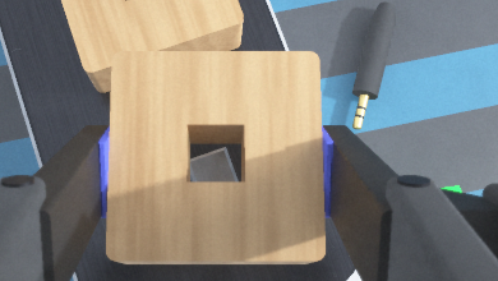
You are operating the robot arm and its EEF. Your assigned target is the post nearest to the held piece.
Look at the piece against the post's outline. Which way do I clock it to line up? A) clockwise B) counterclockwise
B
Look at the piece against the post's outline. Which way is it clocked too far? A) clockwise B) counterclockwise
A
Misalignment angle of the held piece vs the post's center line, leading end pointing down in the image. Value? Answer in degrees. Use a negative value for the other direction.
0
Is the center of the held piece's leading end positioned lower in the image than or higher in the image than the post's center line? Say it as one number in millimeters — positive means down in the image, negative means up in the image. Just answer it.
-0.6
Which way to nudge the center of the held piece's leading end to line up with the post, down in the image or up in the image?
Down
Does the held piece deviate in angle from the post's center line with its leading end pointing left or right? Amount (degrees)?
0°
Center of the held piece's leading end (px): (215, 168)
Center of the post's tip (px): (212, 172)
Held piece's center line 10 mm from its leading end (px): (215, 160)
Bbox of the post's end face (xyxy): [189, 150, 236, 195]
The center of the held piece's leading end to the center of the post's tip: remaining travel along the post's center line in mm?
Hard to tell from nearly end-on: probably 0 to 14 mm. A side view would help.
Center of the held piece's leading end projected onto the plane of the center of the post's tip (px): (215, 170)
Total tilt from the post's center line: 0°
